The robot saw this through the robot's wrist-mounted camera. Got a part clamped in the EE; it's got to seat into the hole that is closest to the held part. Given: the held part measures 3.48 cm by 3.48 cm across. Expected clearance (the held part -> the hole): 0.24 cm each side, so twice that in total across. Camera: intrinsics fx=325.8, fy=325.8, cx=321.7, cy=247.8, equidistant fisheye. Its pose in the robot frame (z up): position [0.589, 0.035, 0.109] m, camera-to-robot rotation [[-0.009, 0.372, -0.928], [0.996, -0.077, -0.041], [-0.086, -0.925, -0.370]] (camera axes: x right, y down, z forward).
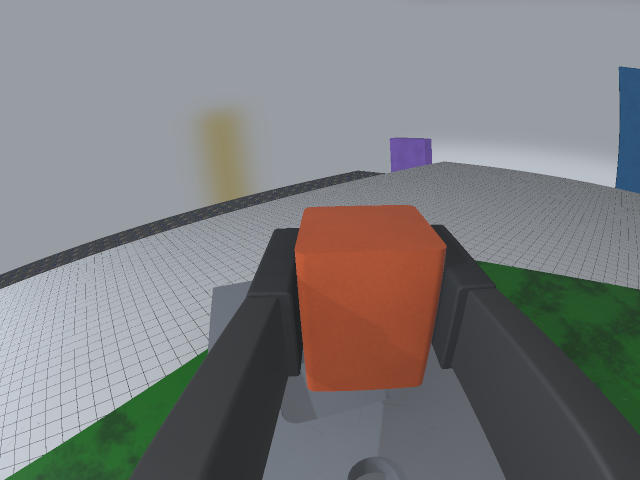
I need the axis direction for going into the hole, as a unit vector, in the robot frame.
[0.00, 0.00, -1.00]
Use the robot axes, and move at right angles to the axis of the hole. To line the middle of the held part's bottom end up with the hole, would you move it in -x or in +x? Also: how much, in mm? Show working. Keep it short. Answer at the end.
Move right ≈ -12.0 mm, along [0.00, 1.00, 0.00]
Move away from the camera ≈ 4.1 mm, along [-1.00, 0.00, 0.00]
x: -12.0 × 0.0 + 4.1 × -1.0 = -4.1 mm
Final answer: -x, 4.1 mm
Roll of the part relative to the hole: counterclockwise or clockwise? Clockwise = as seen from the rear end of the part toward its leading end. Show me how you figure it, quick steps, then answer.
Across its leading end, its midline runs from (309, 352) to (413, 348)
Matched to the hole, that would run from (310, 362) to (408, 339)
So it's rolled about 16° clockwise
Final answer: clockwise
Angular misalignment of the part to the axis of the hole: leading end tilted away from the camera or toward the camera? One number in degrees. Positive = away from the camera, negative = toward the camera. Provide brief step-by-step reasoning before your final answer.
If it were straight, the part would be seen about 50° from end-on
It's seen about 48° from end-on
Its rear end leans 50 - 48 = 2° toward the camera, so its leading end points away from the camera
Final answer: +2
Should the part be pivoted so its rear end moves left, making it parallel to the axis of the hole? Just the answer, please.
yes
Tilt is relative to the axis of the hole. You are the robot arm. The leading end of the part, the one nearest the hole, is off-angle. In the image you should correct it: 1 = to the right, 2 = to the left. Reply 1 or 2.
1
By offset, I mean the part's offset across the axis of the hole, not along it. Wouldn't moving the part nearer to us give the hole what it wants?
No
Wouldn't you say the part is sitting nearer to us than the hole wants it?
Yes
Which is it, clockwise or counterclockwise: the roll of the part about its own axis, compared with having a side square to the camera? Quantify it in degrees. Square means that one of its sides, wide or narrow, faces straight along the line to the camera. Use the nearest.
counterclockwise, 6°
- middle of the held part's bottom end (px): (362, 351)
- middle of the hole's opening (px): (328, 372)
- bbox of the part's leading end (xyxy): [306, 318, 424, 391]
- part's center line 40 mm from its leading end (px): (365, 239)
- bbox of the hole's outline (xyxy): [268, 330, 402, 426]
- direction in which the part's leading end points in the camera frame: [0.04, 0.91, 0.41]
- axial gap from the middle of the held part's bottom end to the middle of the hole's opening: 12.8 mm
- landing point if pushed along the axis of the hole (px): (362, 378)
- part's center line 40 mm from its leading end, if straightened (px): (357, 237)
